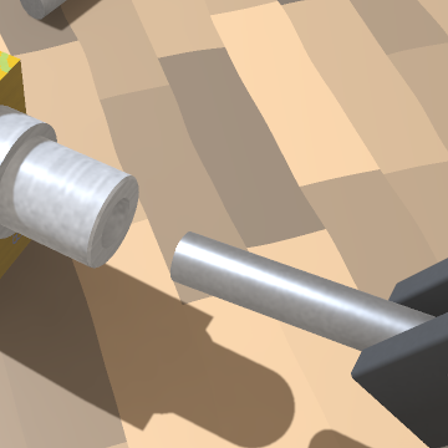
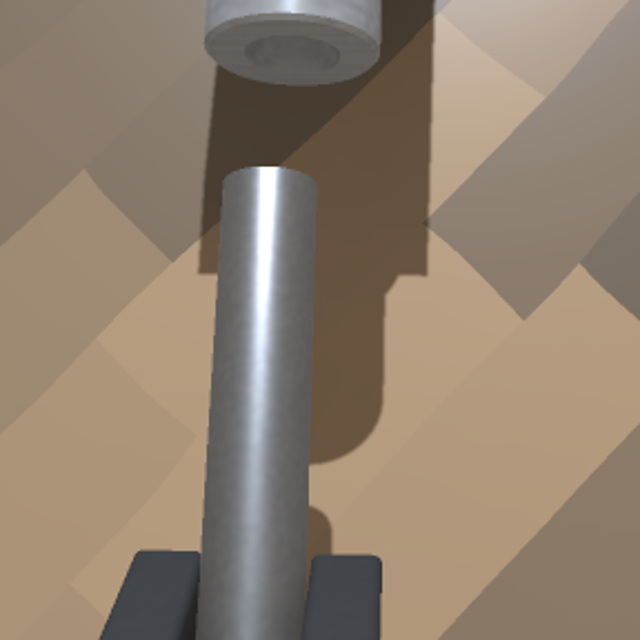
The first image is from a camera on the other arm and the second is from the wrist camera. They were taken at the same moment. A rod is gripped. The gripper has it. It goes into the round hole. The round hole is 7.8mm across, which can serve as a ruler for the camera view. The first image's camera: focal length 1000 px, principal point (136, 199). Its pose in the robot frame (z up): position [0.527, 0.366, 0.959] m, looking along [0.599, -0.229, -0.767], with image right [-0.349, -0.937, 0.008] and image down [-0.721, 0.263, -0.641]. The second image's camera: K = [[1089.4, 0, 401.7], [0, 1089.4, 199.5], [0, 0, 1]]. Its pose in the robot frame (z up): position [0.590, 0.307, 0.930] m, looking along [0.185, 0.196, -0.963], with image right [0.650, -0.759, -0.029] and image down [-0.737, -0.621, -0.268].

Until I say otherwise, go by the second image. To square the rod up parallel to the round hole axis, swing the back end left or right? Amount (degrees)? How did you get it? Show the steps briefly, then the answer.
Leading end at (270, 184)
30 mm back along its center line: (251, 603)
If it were straight, that would be at (250, 601)
The difference has a component of 1.5 px right
At about 14.91 px/mm, that's 1.5 / 14.91 = 0.1 mm
Its back end leans asin(0.1 / 30) = 0° that way
Answer: 0°

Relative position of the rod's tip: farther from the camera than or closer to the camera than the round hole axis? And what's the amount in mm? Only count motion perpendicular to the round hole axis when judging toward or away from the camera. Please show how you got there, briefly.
The second image: leading end at (270, 184), round hole at (292, 55)
The first image: leading end at (182, 256), round hole at (115, 223)
Let g be the gap along the axis, d the offset away from the second image's camera, and s the offset to the right in the second image
s ≈ -1.3 mm
In the second image it looks 9.9 mm out along the axis: 0.92 g + 0.39 d = 9.9
In the first image it looks 0.3 mm across the axis (down is positive): 0.68 d - 0.73 s = 0.3
Solving: g = 11.2 mm, d = -1.0 mm
Answer: Closer, 1.0 mm

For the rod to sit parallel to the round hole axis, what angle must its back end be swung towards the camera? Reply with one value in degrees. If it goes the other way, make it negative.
-6
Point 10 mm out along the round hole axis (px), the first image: (178, 251)
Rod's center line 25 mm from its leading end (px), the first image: (360, 320)
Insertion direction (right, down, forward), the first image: [-0.87, -0.38, 0.31]
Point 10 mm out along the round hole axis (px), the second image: (287, 174)
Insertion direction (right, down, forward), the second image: [0.01, -0.96, 0.27]
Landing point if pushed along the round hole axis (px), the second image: (276, 49)
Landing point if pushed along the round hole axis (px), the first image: (111, 224)
